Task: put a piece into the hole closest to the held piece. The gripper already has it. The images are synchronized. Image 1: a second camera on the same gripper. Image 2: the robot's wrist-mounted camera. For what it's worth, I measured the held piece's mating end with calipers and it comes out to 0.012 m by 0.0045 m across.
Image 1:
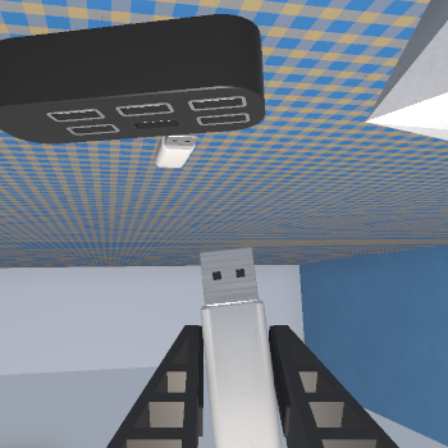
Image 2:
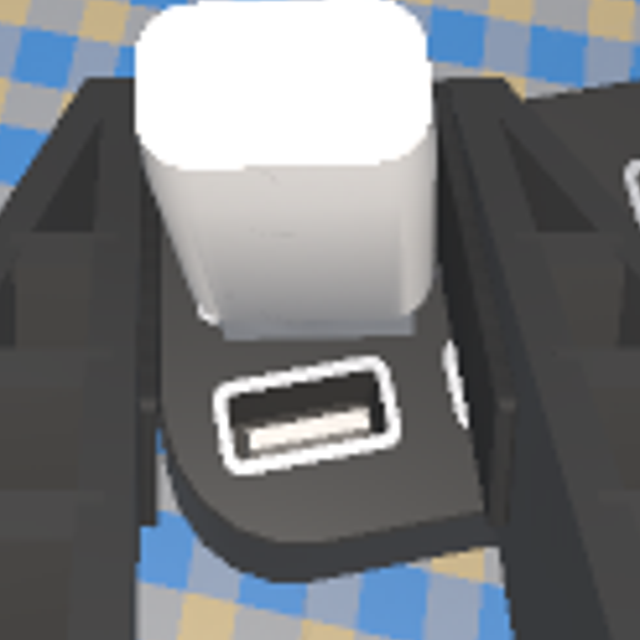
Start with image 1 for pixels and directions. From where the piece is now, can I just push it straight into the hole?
No. Tilt the piece's back end 5° to the left, pivoting on its tip. Roll it 10° anticlockwise, as seen from its back end. Shift the piece 0.8 mm to the left. Then slide it straight in.

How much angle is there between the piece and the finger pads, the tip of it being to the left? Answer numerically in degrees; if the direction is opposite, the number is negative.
6
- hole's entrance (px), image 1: (217, 103)
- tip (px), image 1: (225, 250)
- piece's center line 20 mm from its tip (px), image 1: (235, 340)
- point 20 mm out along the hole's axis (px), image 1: (219, 181)
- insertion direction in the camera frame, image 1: [-0.02, -0.97, 0.23]
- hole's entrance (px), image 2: (306, 414)
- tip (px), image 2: (317, 301)
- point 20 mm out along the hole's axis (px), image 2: (317, 354)
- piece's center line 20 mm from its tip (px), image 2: (302, 211)
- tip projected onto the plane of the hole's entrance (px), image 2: (297, 421)
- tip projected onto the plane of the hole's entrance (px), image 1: (220, 102)

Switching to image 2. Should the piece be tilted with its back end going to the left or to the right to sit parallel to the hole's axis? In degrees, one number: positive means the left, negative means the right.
-5
